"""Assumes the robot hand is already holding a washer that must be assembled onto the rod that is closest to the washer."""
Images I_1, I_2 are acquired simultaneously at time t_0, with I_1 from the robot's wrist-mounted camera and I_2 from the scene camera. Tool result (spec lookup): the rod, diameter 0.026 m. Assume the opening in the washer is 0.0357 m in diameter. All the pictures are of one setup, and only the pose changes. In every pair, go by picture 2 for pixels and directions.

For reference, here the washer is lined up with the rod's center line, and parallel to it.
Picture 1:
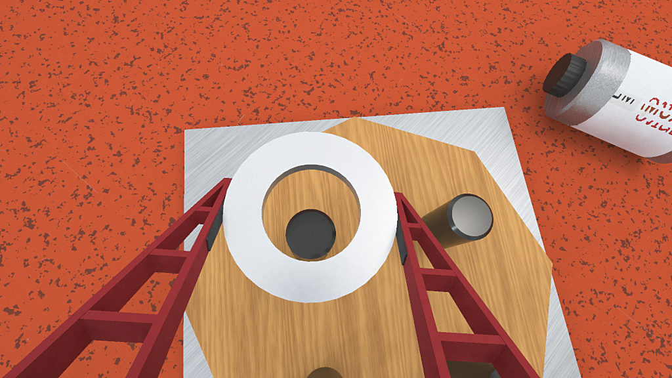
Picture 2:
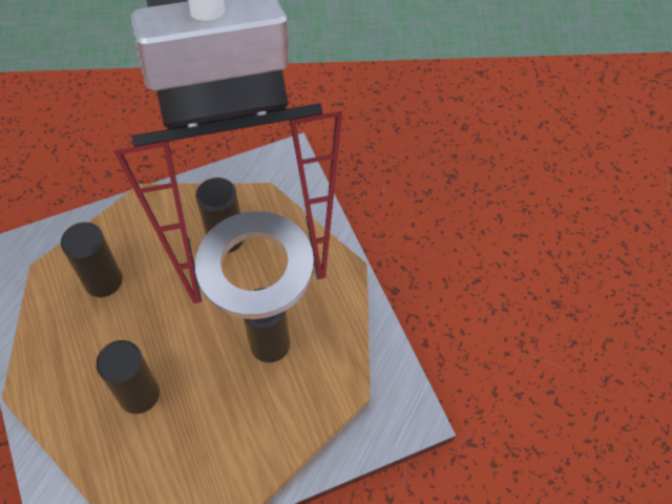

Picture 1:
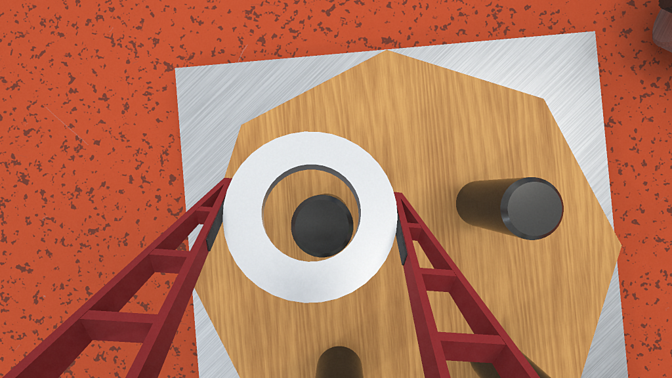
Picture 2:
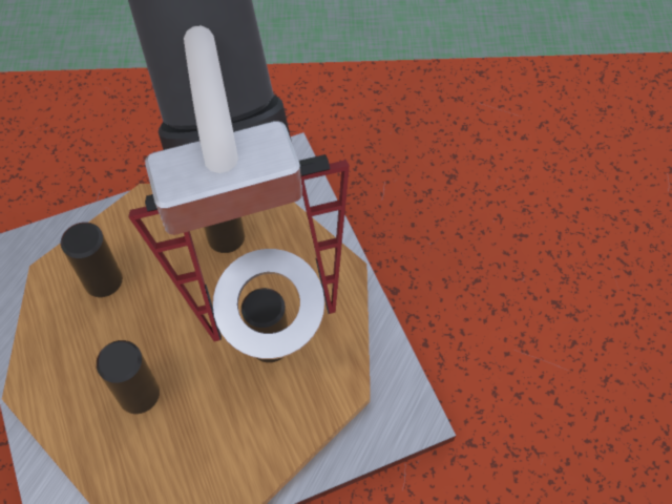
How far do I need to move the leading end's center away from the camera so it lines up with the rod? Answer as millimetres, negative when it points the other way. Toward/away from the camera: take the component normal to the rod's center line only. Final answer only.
+5.4
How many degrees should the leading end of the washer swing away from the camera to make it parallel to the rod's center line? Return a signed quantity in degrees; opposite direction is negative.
-16
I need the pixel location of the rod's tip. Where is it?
(262, 306)
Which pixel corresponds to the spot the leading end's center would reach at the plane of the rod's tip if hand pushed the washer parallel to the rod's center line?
(271, 312)

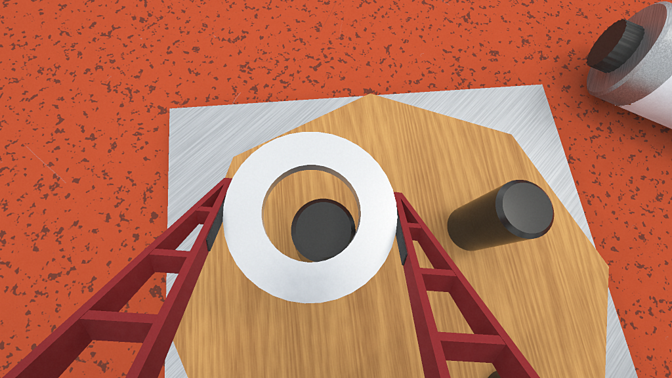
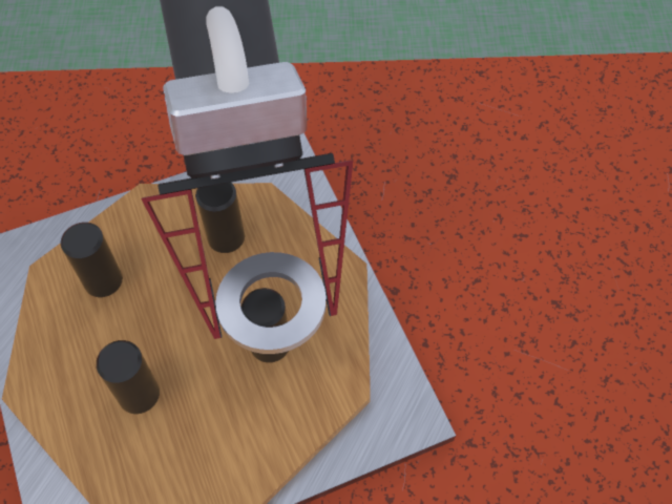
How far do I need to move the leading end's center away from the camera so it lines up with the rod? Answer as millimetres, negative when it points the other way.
+3.7
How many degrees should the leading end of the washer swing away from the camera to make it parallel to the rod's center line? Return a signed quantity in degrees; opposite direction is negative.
+1
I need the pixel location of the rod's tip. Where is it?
(262, 306)
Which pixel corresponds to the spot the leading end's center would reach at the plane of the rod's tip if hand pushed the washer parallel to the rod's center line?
(272, 310)
